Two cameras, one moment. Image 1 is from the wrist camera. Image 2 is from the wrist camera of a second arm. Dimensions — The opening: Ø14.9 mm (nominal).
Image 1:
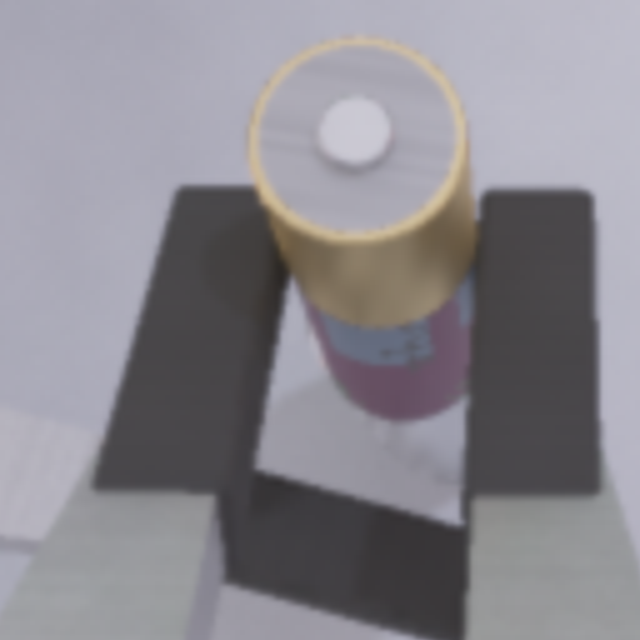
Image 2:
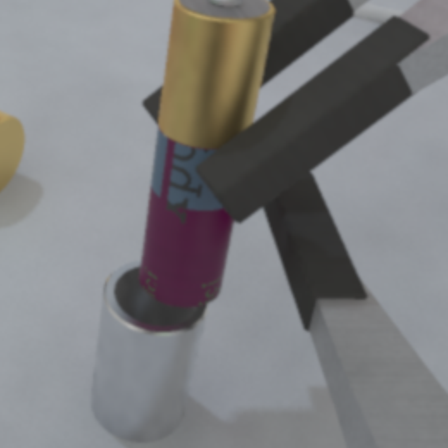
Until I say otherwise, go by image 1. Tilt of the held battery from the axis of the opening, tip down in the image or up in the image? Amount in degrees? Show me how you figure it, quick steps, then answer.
Tip at [405, 343]
50 mm back along its center line: [357, 137]
If it were straight, that would be at [258, 113]
The difference has a component of 26.0 px down in the image
At about 14.3 px/mm, that's 26.0 / 14.3 = 1.8 mm
Its tail end leans asin(1.8 / 50) = 2° that way, so its tip points up in the image
Final answer: Up, 2 degrees

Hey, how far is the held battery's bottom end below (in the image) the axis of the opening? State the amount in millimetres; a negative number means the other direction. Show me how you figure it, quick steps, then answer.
Tip at [405, 343], opening at [404, 302]
Gap along the axis ≈ 1.3 mm
Pushed straight in, it lands at [408, 348]
Its miss has a component of 46.4 px down in the image
Scale that way ≈ 10.77 px/mm
Offset = 46.4 / 10.77 = 4.3 mm
Final answer: 4.3

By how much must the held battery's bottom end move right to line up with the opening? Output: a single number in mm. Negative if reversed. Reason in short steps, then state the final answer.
Tip at [405, 343], opening at [404, 302]
Gap along the axis ≈ 1.3 mm
Pushed straight in, it lands at [408, 348]
Its miss has a component of 4.7 px right
Scale that way ≈ 11.15 px/mm
Offset = 4.7 / 11.15 = 0.4 mm
Final answer: -0.4
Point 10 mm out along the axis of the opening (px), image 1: [381, 264]
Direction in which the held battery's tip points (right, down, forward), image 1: [0.00, 0.27, 0.96]
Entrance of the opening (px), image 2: [156, 294]
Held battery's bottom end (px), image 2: [179, 283]
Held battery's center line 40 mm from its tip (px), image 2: [213, 68]
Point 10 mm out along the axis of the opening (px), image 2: [164, 252]
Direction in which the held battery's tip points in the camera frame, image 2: [-0.04, 0.83, 0.55]
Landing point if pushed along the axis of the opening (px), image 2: [178, 288]

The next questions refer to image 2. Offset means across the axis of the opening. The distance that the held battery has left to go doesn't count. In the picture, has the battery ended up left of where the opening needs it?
No

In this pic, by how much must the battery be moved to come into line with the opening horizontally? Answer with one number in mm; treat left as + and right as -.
+3.6 mm

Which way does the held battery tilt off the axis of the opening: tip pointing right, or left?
Right

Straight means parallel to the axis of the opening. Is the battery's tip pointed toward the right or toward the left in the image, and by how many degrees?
Toward the right, 2°
